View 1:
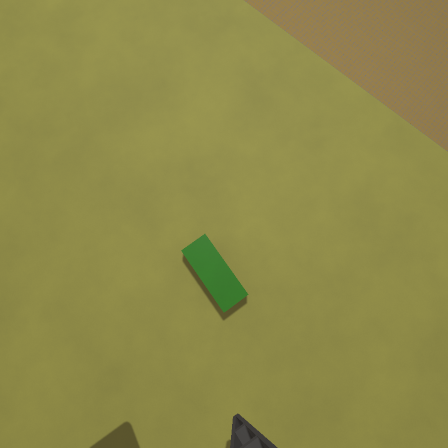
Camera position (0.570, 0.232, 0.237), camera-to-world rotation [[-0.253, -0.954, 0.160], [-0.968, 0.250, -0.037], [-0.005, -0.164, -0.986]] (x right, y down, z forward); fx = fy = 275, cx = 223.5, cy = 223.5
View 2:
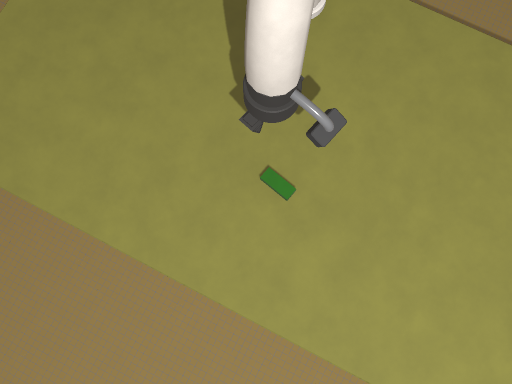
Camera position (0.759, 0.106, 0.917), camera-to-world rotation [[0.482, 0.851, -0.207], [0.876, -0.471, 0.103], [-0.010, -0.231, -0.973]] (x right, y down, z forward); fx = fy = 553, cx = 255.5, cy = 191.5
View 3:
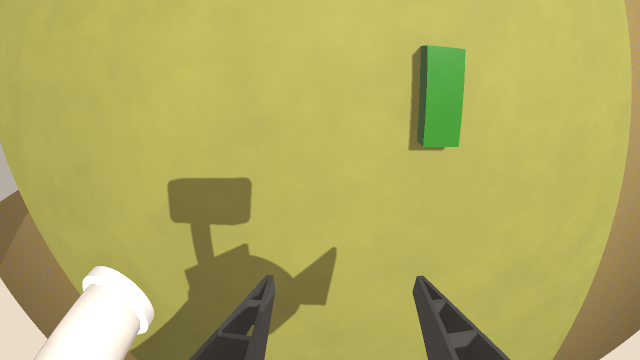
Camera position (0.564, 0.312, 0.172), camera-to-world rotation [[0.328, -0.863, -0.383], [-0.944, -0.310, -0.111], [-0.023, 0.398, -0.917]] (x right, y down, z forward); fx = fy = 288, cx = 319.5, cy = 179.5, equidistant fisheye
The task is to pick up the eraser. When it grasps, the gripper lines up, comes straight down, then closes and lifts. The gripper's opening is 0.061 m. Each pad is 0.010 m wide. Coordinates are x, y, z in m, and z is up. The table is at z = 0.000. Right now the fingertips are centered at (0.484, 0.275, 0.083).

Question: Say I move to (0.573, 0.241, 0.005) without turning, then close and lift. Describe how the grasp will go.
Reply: It's held firmly, and lifts cleanly.

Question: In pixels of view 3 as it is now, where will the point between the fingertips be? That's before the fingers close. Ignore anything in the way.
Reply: (442, 93)

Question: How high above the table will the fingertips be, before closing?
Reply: 0.005 m
